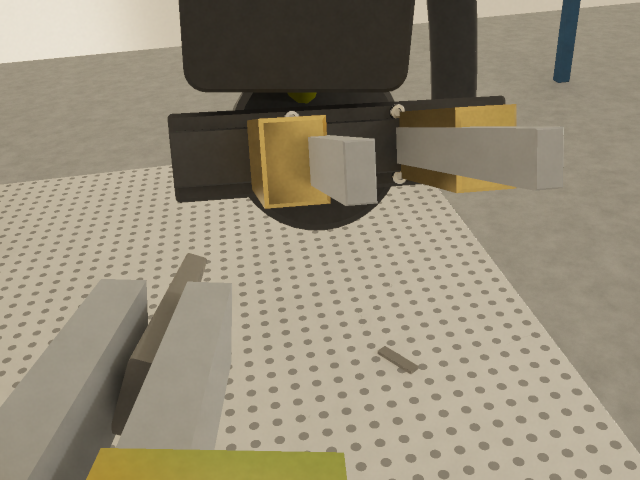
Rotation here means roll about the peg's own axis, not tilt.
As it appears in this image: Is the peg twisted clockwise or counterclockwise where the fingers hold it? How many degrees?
Clockwise, 15 degrees
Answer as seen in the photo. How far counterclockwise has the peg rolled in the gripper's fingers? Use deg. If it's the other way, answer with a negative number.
-15
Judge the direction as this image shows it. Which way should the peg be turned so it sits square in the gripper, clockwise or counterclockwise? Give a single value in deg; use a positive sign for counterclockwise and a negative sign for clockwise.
15
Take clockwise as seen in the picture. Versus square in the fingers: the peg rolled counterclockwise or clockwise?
Clockwise
